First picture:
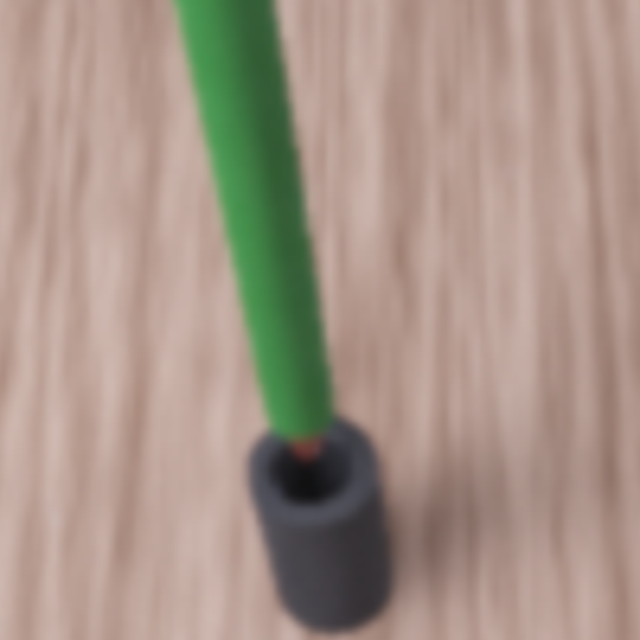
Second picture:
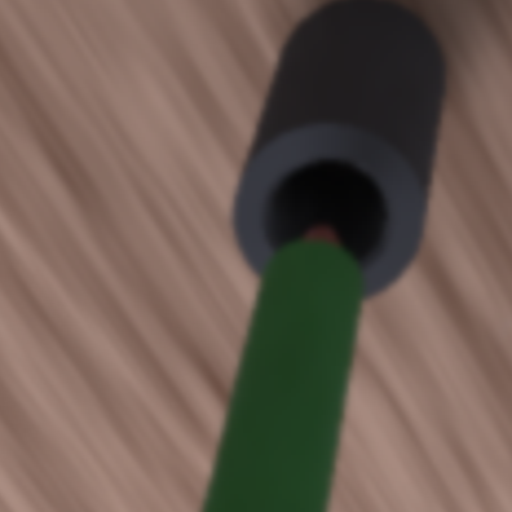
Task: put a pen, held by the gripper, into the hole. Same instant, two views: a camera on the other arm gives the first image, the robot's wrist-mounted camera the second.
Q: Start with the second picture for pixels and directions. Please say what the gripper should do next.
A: It's lined up and straight, so guide it straight in.
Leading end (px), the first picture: (310, 461)
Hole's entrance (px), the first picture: (312, 467)
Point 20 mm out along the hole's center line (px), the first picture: (293, 375)
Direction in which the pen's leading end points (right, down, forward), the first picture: [0.02, 0.41, 0.91]
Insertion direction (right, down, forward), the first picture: [0.03, 0.42, 0.91]
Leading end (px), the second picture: (324, 226)
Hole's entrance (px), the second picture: (327, 218)
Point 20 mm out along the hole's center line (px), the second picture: (302, 327)
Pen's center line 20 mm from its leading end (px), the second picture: (301, 336)
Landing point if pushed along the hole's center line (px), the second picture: (326, 219)
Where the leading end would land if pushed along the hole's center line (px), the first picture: (311, 467)
